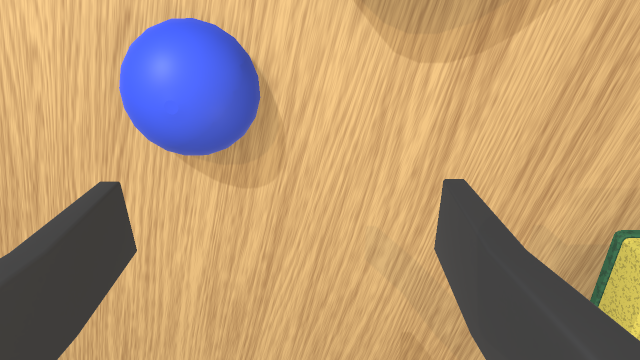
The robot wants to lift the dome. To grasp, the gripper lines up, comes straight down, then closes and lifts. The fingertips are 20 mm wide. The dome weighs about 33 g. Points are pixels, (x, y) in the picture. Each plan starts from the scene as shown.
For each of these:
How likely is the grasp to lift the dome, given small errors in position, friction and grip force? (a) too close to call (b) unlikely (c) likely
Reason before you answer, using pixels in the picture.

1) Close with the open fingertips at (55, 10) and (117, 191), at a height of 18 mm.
Way in: clear.
Between the pads: nothing. They close 5 mm to the side of it.
Answer: b

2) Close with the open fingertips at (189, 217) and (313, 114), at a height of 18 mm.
Way in: clear.
Between the pads: nothing. They close 6 mm to the side of it.
Answer: b

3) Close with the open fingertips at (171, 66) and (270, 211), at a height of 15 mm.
Way in: a finger hits the dome at (153, 75).
Answer: b

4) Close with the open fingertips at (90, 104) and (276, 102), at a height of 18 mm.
Way in: clear.
The fingers overlap it by 12 mm from their tips.
They meet a corner or a slope.
That's too steep for friction to hold.
Answer: b

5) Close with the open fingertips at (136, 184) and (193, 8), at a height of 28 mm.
Way in: clear.
The fingers overlap it by 2 mm from their tips.
They meet a corner or a slope.
That's too steep for friction to hold.
Answer: b
